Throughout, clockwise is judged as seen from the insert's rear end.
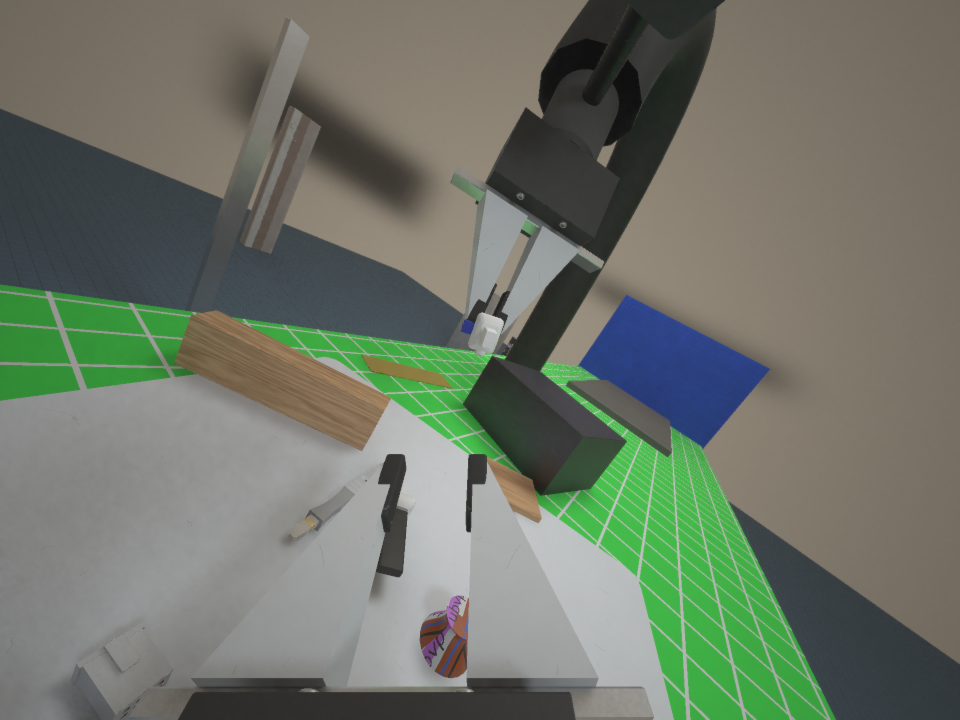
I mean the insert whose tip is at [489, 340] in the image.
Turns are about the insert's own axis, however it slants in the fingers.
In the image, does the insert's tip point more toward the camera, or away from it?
Toward
